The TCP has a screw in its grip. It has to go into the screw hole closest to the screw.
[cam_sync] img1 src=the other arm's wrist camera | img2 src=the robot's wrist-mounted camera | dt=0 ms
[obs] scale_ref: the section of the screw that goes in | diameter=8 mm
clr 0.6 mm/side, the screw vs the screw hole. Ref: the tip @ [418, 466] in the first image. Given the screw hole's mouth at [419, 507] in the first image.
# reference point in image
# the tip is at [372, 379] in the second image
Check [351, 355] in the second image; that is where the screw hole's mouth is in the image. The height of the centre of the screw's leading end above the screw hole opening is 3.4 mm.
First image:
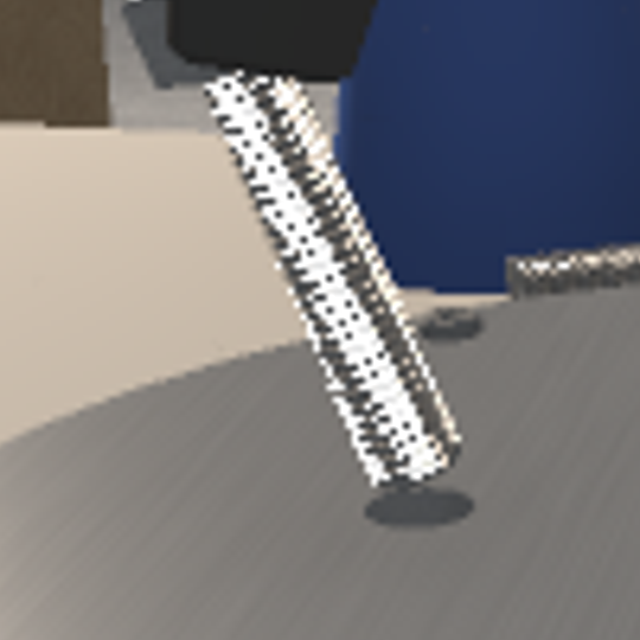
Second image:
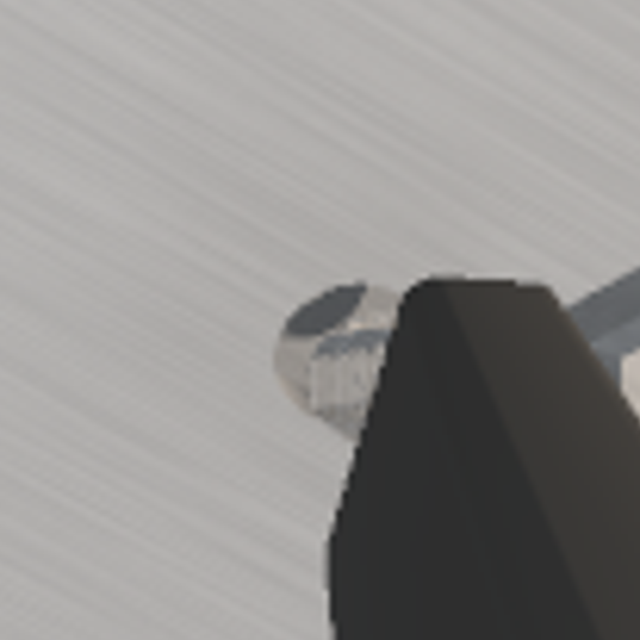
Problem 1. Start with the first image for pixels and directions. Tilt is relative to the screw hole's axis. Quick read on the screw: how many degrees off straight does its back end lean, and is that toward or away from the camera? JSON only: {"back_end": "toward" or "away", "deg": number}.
{"back_end": "toward", "deg": 4}
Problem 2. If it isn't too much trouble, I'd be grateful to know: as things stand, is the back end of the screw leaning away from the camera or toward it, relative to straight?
Toward
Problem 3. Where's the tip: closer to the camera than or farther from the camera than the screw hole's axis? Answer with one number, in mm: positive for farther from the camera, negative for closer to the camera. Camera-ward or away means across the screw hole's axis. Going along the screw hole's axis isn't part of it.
0.5
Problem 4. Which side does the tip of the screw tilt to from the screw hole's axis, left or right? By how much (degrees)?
19 degrees right
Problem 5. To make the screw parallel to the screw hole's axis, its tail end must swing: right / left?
Right
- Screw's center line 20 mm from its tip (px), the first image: [325, 254]
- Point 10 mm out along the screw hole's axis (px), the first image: [412, 391]
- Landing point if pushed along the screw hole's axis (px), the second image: [358, 358]
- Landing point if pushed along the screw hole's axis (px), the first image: [420, 505]
